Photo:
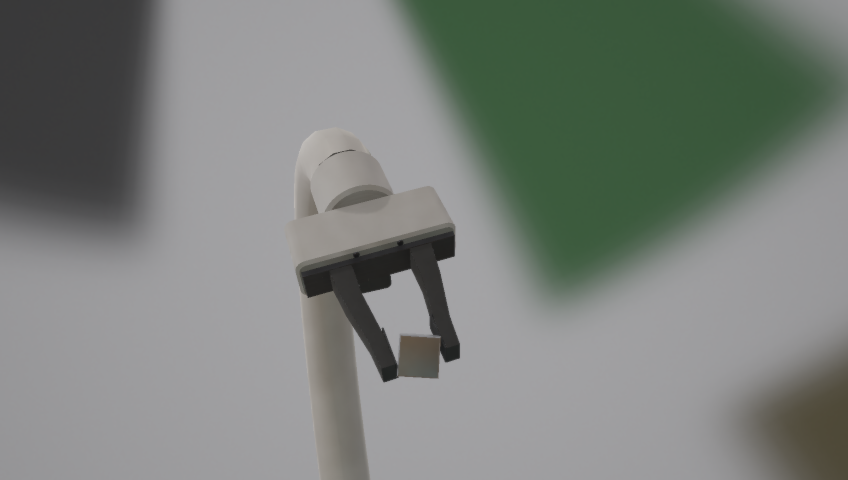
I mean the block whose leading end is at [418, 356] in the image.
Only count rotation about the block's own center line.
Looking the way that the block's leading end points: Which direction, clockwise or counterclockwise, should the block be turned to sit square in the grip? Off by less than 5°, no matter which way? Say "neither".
Clockwise

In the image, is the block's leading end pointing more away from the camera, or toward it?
Toward

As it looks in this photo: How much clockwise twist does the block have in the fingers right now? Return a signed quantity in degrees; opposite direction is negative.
+20
